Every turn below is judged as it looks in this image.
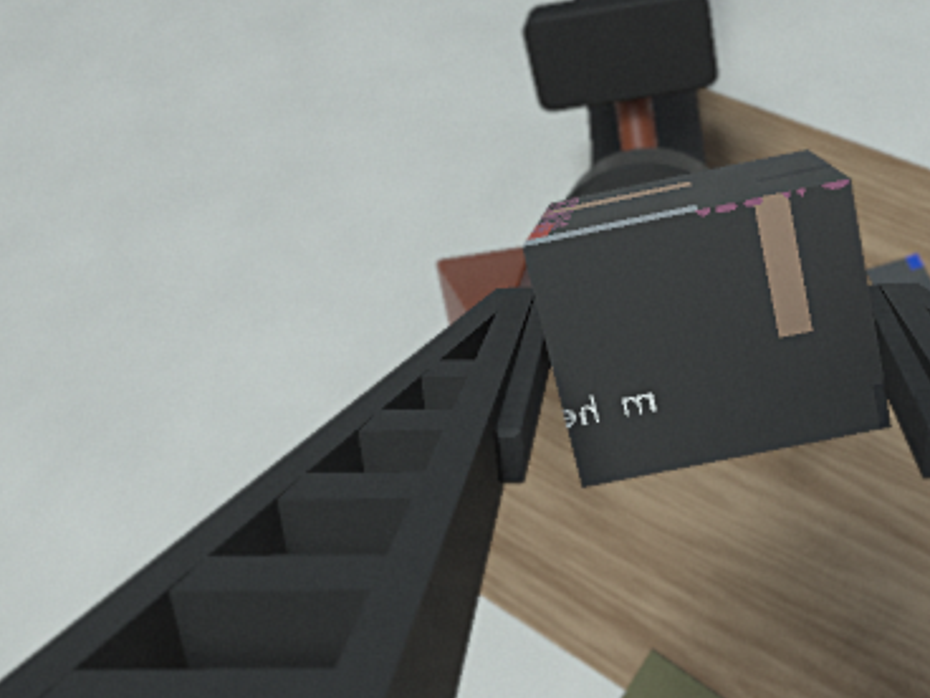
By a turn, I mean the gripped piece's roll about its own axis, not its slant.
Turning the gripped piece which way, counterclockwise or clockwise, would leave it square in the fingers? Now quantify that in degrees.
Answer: 11.2° clockwise
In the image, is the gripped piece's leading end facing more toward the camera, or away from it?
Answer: Away
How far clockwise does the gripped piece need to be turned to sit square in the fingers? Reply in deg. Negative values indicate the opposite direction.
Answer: 11.2
